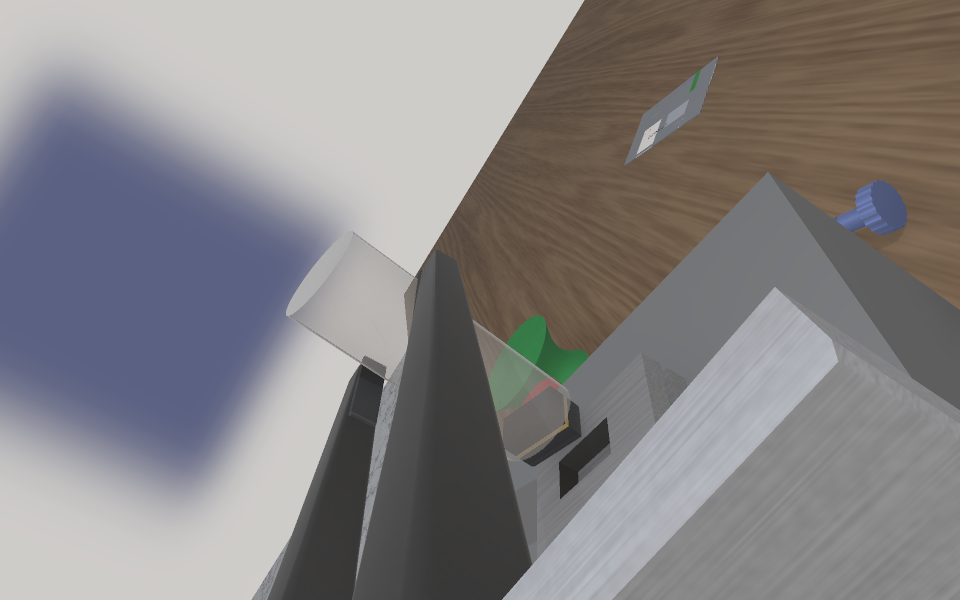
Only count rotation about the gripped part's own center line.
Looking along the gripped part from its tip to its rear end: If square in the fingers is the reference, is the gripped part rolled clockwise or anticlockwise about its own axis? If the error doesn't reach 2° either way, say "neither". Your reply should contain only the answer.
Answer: Anticlockwise
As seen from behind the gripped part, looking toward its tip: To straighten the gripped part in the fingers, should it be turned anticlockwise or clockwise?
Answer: Anticlockwise
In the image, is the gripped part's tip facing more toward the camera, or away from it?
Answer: Away
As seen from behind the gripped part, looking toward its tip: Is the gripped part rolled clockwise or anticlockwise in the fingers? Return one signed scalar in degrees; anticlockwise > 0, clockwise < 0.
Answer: -14
